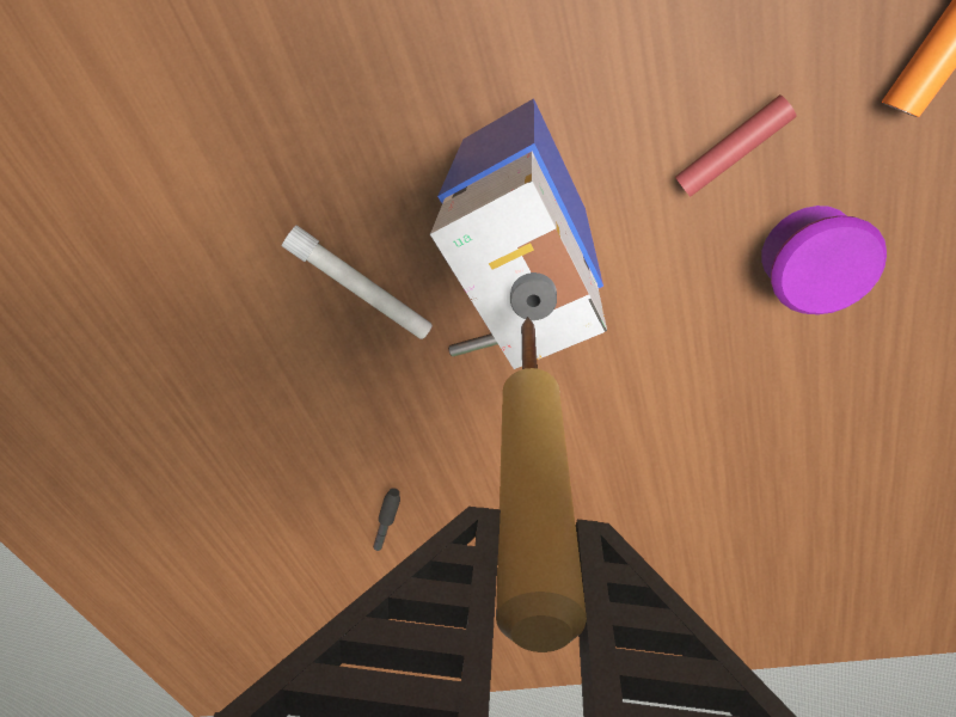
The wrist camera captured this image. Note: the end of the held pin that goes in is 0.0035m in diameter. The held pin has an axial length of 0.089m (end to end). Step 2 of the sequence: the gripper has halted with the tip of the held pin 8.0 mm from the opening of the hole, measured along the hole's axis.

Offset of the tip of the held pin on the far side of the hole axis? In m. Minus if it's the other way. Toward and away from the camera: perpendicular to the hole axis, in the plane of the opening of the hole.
0.001

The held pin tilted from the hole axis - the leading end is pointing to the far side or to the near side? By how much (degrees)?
2 deg to the far side

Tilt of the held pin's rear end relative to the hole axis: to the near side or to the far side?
Near side

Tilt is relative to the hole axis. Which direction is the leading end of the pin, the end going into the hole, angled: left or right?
left

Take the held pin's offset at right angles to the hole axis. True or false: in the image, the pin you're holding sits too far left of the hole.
True
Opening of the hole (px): (533, 300)
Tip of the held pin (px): (527, 317)
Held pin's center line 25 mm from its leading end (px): (529, 368)
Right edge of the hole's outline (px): (540, 300)
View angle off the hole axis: 27 deg
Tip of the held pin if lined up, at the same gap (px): (533, 315)
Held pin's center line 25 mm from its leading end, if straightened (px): (526, 371)
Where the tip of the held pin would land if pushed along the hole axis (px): (527, 303)
